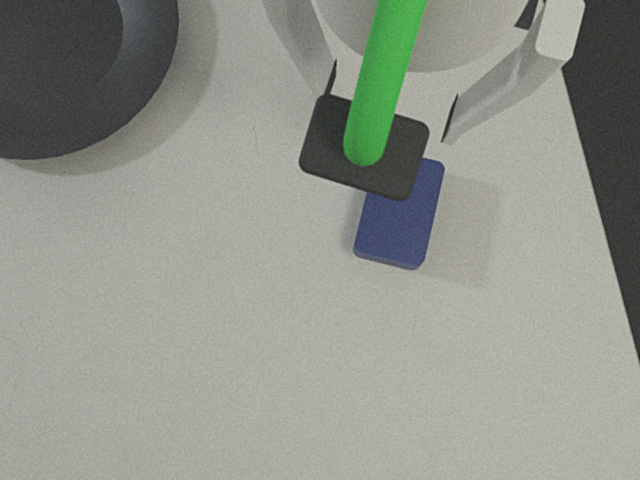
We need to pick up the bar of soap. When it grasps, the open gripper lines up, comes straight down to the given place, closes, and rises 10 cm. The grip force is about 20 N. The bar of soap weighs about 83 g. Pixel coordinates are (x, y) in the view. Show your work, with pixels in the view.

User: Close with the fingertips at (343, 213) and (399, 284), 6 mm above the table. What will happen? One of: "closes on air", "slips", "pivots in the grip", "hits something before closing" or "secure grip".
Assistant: Way in: clear.
The fingers overlap it by 18 mm from their tips.
They meet a corner or a slope.
That's too steep for friction to hold.
Answer: slips
